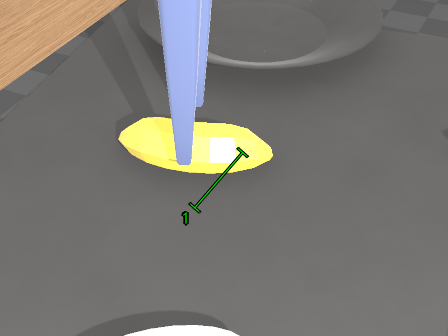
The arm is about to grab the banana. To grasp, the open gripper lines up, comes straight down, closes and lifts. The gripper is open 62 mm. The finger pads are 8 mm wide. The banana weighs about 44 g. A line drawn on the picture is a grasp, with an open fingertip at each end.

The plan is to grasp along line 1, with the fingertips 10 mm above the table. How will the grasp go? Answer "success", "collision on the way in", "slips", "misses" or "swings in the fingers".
collision on the way in
